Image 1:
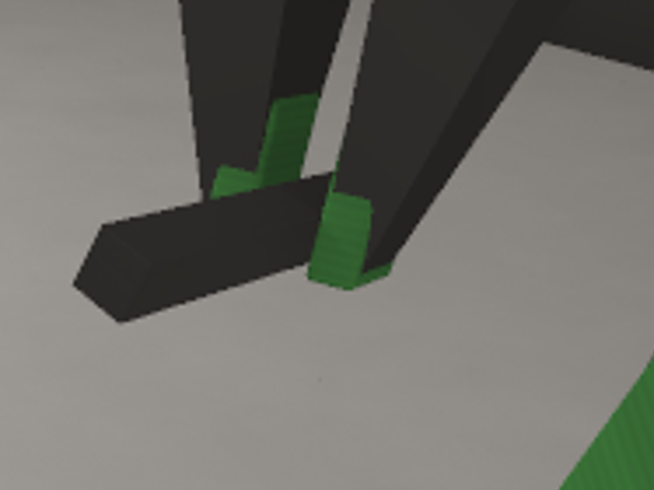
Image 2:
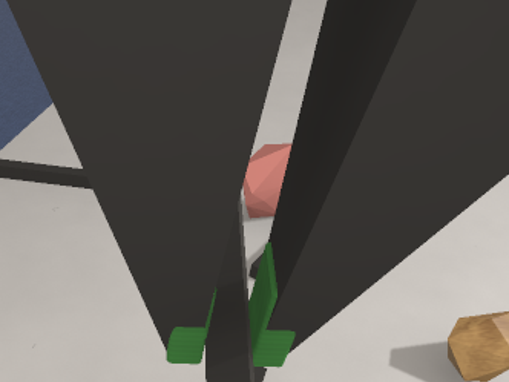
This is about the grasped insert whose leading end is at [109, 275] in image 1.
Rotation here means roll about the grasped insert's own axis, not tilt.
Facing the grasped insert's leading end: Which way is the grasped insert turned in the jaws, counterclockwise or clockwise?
Clockwise
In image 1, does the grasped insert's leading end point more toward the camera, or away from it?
Toward
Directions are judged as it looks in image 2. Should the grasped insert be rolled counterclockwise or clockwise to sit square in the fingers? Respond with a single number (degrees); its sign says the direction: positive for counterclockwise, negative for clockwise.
-20
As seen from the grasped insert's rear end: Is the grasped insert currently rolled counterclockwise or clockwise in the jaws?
Counterclockwise
